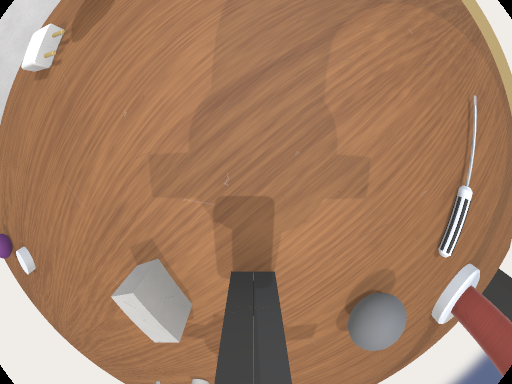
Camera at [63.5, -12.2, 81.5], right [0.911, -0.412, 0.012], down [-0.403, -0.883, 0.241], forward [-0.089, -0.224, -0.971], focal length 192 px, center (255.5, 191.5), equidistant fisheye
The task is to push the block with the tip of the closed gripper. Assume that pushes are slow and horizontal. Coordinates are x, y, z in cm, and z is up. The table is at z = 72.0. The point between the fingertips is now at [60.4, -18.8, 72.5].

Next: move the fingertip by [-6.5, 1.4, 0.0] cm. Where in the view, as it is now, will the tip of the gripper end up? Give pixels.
[157, 286]

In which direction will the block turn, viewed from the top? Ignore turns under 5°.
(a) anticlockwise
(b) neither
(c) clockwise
a
